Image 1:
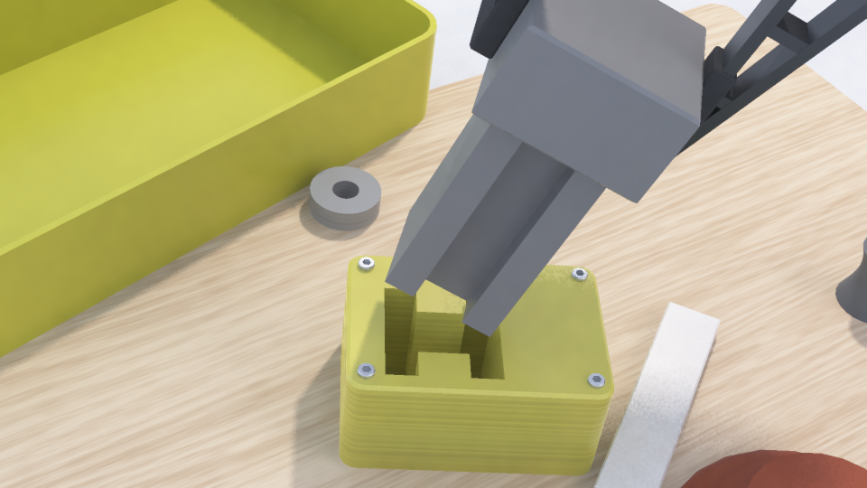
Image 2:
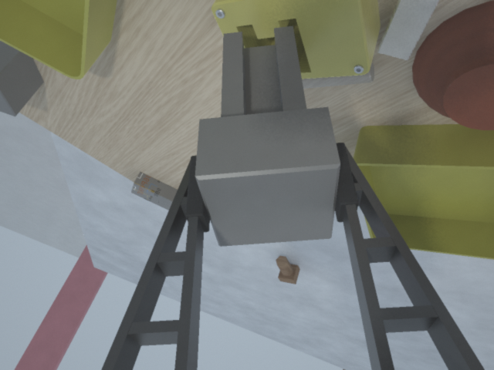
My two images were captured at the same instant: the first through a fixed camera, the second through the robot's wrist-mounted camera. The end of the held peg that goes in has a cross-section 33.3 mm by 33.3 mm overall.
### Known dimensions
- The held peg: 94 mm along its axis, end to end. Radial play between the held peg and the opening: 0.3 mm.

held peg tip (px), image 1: [448, 272]
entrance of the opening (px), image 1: [442, 332]
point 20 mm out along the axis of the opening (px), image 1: [450, 284]
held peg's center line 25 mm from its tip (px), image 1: [490, 214]
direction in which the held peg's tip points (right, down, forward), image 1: [-0.45, 0.65, 0.61]
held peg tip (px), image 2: [260, 59]
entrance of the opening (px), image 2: [274, 49]
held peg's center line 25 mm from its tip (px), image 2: [262, 91]
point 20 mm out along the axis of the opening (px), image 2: [263, 74]
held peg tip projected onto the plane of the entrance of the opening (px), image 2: [270, 38]
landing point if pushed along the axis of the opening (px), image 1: [442, 313]
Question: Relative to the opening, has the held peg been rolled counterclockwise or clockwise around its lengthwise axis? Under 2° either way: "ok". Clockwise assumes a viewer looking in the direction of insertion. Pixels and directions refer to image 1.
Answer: clockwise
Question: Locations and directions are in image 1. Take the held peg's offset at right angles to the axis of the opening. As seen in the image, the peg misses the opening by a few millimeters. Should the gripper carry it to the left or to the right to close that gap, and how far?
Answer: To the right, 1.1 mm
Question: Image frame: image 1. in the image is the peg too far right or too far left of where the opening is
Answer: too far left
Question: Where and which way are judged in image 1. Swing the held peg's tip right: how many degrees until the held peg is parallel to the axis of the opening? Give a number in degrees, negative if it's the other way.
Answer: 20.5
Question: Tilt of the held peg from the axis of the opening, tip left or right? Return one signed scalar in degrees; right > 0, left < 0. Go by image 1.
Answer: -20.5
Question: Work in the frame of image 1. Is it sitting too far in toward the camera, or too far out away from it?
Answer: Too far out away from it
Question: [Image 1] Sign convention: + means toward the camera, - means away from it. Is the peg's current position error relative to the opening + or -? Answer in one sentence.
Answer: The error is -.
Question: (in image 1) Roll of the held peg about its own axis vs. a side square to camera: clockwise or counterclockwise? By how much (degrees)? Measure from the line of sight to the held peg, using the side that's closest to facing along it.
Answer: 12.3° counterclockwise
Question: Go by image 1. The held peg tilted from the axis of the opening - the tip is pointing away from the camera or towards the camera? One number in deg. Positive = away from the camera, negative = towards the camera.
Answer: -2.7
